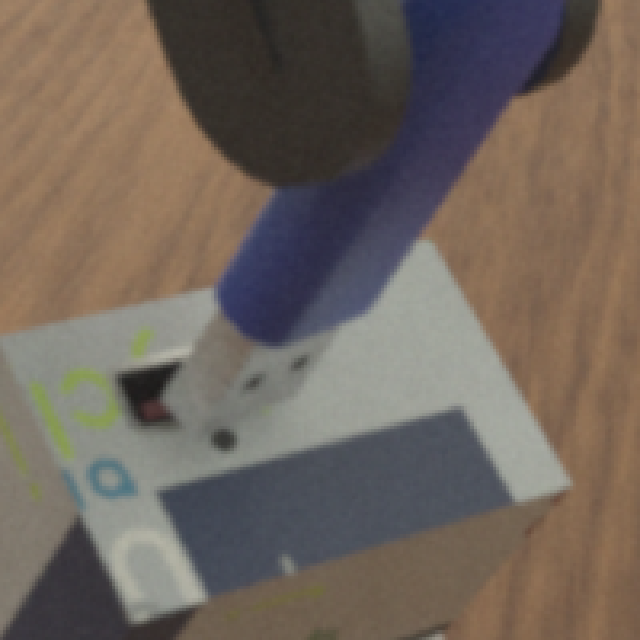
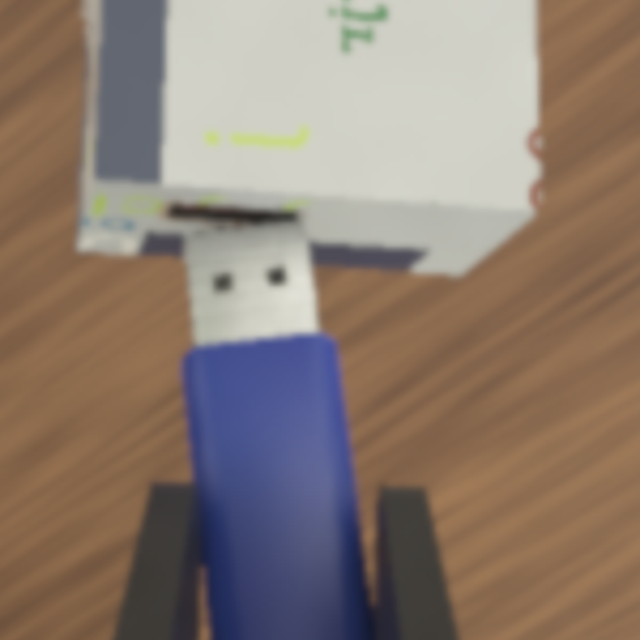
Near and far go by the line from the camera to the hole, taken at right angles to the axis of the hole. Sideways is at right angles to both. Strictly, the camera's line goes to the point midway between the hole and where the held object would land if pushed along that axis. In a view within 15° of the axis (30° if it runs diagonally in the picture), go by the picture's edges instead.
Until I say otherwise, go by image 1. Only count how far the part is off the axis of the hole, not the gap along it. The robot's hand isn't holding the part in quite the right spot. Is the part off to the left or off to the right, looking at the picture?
It's off to the right.
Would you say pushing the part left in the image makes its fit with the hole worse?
No
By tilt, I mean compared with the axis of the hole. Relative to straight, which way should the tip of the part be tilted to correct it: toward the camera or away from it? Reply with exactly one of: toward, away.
away
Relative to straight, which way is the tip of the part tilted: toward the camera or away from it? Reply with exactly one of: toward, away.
toward
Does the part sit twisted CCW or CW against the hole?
It sits twisted 11° CCW.
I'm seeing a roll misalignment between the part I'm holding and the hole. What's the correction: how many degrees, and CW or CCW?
11° CW
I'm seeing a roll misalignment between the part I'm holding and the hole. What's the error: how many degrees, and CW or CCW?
11° CCW
